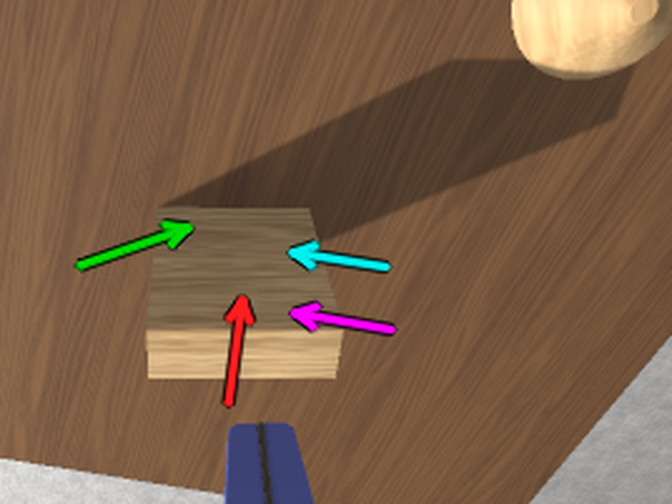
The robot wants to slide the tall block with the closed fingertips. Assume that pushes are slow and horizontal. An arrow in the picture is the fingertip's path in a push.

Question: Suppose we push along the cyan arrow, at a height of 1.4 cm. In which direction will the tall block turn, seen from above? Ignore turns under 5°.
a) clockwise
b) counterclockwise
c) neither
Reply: c
